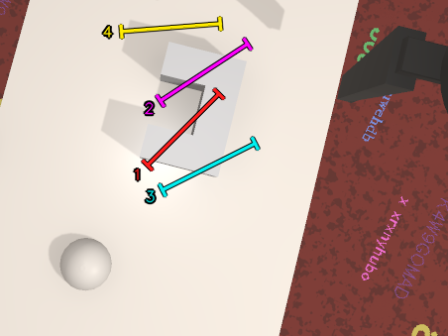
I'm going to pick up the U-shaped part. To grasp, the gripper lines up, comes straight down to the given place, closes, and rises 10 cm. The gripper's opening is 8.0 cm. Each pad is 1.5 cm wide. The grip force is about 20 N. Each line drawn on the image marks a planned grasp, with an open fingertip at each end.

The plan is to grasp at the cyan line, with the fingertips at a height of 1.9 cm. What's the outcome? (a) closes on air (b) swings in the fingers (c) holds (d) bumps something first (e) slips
e
